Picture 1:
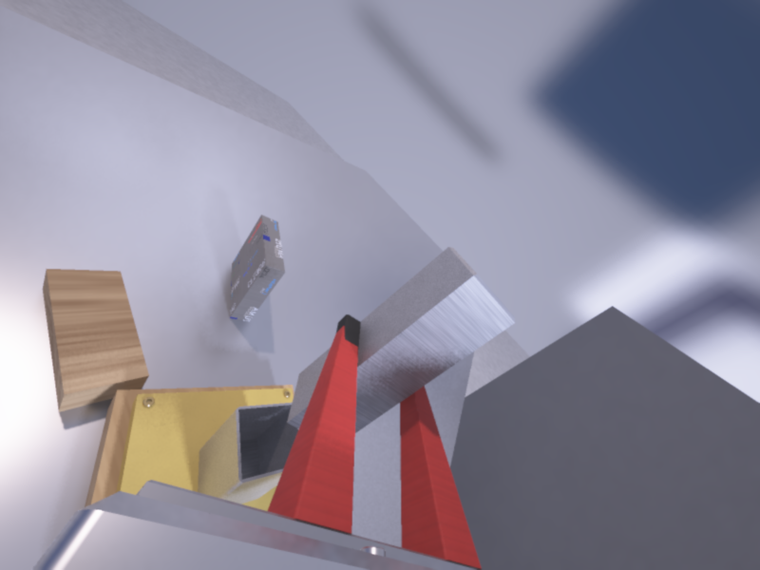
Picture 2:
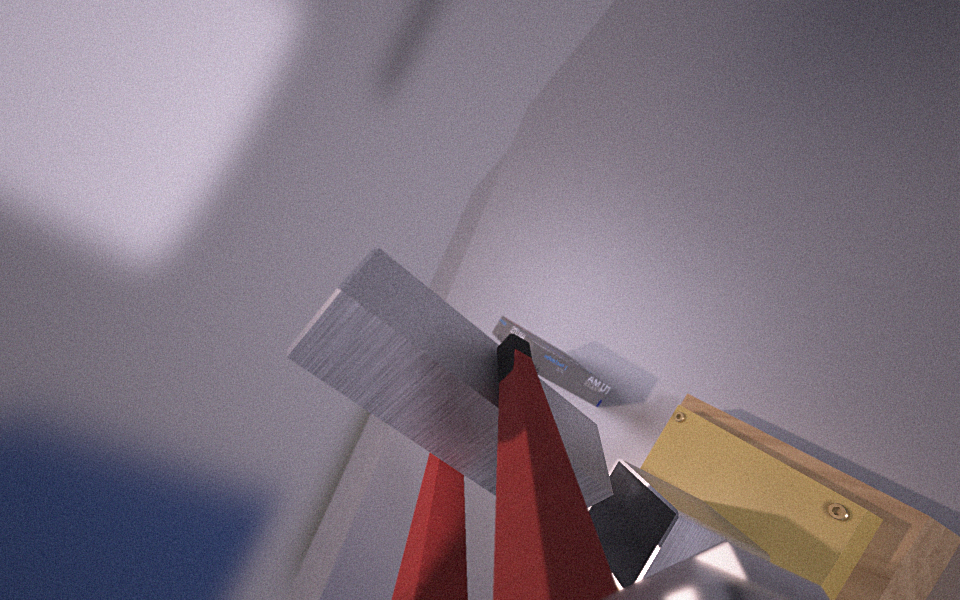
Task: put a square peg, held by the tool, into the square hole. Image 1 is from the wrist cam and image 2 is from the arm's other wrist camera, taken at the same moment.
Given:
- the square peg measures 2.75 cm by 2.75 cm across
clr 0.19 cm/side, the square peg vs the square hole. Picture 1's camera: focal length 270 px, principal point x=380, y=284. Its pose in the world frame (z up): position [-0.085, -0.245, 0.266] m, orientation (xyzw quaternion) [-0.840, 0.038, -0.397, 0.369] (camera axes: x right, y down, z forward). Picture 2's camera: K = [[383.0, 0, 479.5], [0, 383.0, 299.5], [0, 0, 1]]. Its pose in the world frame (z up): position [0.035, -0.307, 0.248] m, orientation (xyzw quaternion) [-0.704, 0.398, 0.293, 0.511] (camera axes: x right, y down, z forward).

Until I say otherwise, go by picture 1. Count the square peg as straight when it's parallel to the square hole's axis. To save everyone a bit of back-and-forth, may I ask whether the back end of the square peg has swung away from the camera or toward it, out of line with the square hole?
Away

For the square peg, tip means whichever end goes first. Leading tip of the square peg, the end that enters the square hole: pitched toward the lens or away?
Toward the lens

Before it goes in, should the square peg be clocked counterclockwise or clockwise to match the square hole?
counterclockwise

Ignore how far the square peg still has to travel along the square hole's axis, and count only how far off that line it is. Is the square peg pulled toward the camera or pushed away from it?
pushed

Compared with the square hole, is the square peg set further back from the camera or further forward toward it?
Further back

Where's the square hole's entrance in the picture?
x=271, y=436

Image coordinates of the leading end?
x=314, y=409

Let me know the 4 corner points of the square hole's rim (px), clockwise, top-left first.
x=238, y=409, x=293, y=404, x=303, y=463, x=241, y=479

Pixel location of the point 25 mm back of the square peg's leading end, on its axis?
x=349, y=382

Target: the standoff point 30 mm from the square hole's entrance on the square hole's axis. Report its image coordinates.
x=301, y=410

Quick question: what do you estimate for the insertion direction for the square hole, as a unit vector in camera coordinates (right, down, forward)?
[-0.64, 0.65, 0.41]

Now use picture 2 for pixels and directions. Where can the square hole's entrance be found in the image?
x=622, y=520

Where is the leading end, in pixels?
x=574, y=476

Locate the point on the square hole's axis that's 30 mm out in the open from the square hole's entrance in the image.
x=561, y=494

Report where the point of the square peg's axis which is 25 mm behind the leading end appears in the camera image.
x=523, y=438

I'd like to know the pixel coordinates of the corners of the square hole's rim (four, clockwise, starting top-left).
x=618, y=460, x=676, y=514, x=627, y=594, x=579, y=526

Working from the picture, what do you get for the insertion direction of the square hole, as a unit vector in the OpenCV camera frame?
[0.82, 0.49, 0.31]

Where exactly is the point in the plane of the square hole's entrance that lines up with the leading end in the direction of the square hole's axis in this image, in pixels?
x=633, y=503

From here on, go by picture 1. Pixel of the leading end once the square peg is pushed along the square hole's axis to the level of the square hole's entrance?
x=285, y=434
